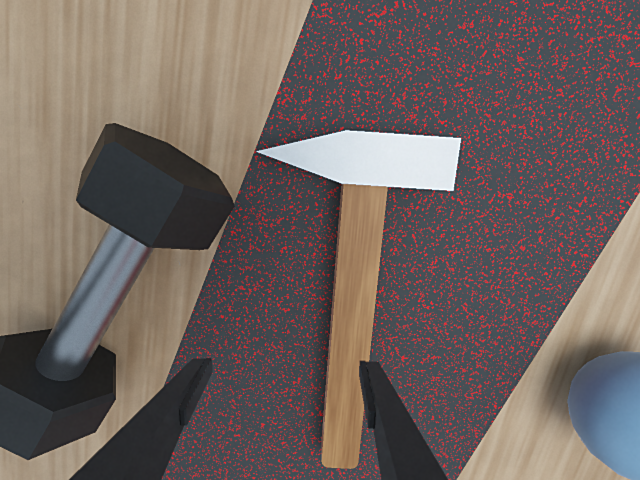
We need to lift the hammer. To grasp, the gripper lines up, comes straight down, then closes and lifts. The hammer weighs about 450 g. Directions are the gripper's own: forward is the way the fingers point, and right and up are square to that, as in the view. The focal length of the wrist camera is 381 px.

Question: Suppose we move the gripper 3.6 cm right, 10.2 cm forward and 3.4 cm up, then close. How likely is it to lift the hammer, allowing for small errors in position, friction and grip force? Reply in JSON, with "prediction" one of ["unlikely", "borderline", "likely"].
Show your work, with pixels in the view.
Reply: Open fingertips: (324, 210) and (408, 212)
Their height above the table: 0.8 cm
Way in: clear.
The fingers overlap it by 1.1 cm from their tips.
Width at the pads: 2.3 cm
Once gripped, the pads press on it head-on.
Weight: about 450 g
Center of mass: (370, 179), 1.8 cm horizontally from the middle of where it's gripped
The pads can hold that.
Answer: {"prediction": "likely"}

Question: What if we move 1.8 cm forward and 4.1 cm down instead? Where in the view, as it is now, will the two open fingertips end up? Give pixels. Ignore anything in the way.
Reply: (230, 433) and (350, 435)

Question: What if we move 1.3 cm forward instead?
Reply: (223, 343) and (355, 345)

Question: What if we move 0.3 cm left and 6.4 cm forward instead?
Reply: (242, 291) and (339, 293)

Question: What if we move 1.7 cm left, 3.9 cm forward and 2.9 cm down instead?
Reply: (201, 373) and (308, 375)

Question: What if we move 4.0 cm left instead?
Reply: (87, 362) and (233, 365)

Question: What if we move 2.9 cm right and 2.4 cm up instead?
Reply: (304, 294) and (458, 297)

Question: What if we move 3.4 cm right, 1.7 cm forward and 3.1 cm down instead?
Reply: (318, 413) and (440, 416)
